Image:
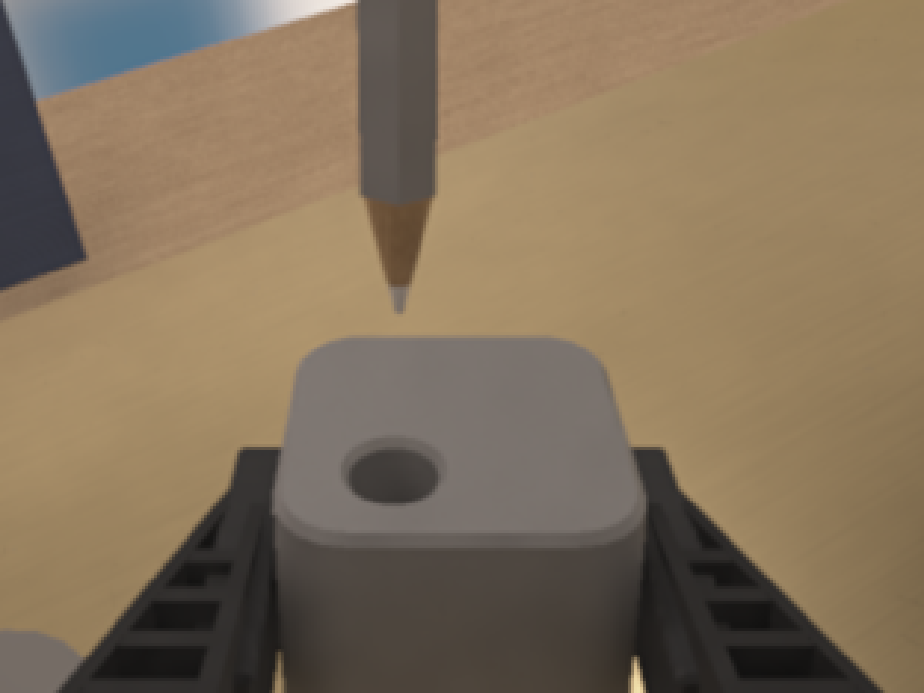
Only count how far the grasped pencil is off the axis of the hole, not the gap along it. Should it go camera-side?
Yes.
